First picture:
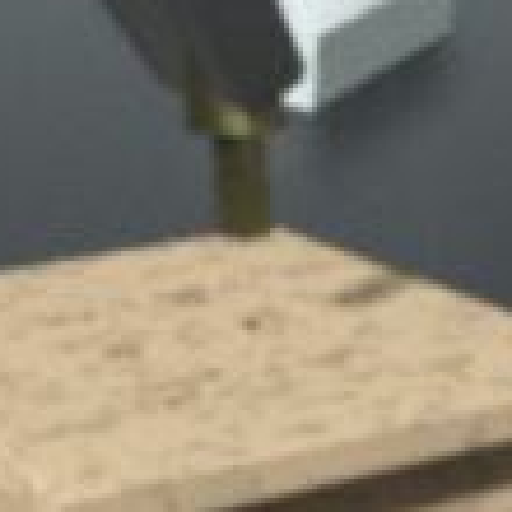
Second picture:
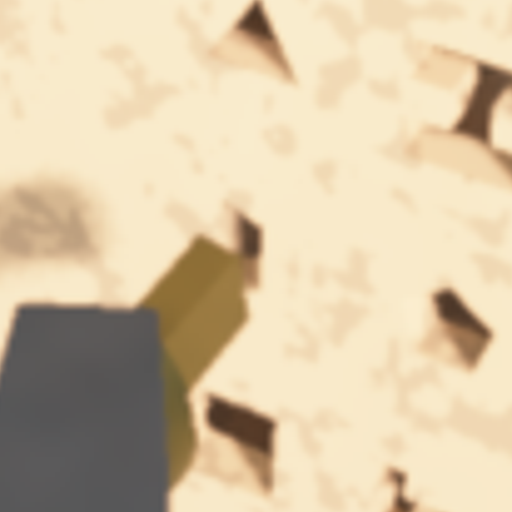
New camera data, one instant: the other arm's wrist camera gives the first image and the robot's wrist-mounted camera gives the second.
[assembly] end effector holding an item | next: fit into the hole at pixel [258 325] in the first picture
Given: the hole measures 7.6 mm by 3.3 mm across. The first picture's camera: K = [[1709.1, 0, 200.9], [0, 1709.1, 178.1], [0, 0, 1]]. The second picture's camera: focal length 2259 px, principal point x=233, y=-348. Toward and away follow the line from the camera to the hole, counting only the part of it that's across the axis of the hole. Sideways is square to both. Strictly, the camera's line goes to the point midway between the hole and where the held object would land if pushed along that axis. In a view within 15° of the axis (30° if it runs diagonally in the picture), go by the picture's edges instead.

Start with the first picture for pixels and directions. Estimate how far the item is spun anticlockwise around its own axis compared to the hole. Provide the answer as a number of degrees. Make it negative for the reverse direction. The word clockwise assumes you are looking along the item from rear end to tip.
11.2
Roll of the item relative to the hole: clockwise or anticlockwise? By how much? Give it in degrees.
anticlockwise, 11.2°
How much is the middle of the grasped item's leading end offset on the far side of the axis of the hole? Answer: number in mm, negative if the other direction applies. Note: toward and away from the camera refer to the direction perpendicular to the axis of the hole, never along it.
-9.2
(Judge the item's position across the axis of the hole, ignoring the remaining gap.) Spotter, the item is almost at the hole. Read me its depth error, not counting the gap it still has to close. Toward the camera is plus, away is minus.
+9.2 mm
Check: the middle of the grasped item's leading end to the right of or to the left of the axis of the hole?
left
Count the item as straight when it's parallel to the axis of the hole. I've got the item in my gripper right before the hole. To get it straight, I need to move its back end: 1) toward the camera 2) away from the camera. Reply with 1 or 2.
1
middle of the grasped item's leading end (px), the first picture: x=242, y=238
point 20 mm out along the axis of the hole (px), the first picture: x=245, y=146
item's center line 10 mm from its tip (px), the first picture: x=236, y=141
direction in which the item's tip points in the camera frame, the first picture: [0.06, 0.99, 0.11]
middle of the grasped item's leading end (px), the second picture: x=227, y=281
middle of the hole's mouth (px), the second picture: x=240, y=251
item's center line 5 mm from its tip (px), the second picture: x=185, y=331
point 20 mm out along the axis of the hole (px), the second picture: x=88, y=434
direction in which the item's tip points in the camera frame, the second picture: [0.50, -0.38, 0.78]
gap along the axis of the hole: 12.0 mm
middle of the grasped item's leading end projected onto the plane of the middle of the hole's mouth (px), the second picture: x=312, y=178
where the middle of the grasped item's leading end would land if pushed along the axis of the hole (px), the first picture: x=250, y=350
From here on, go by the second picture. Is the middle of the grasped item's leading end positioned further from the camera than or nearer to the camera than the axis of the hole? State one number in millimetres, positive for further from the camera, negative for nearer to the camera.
-9.2
